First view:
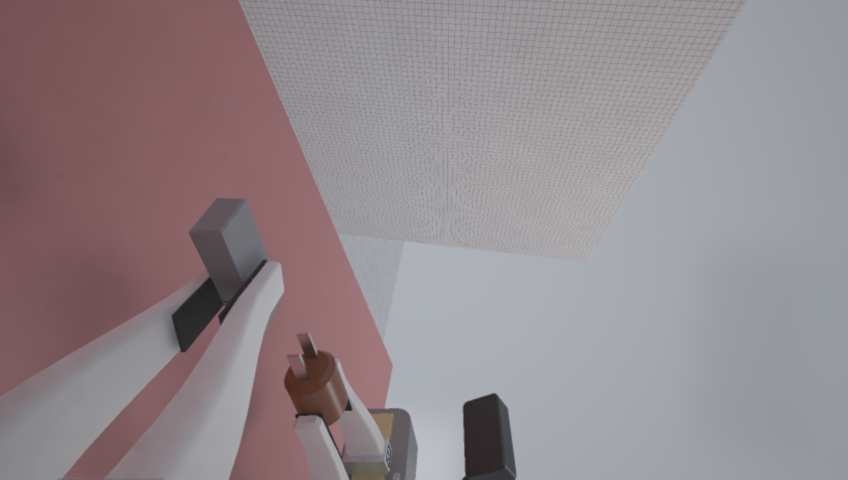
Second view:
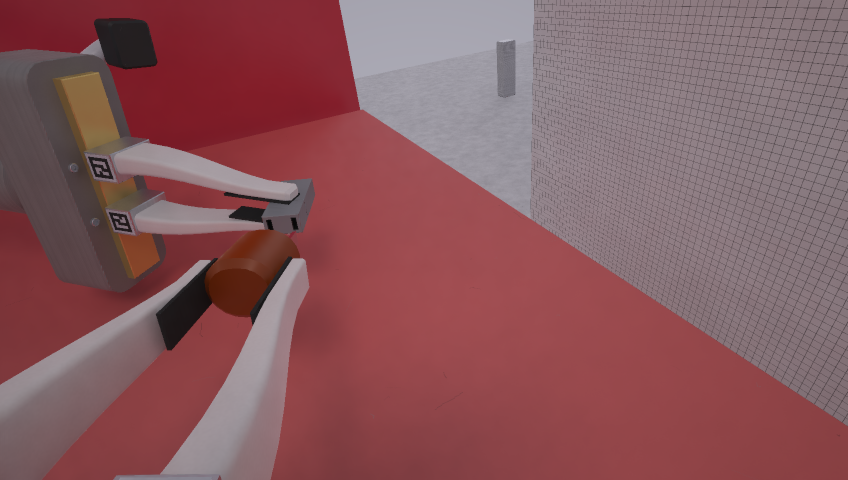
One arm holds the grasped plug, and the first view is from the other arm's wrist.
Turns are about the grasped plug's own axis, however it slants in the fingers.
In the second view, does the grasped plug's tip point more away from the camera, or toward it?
away

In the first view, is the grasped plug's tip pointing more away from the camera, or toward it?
toward
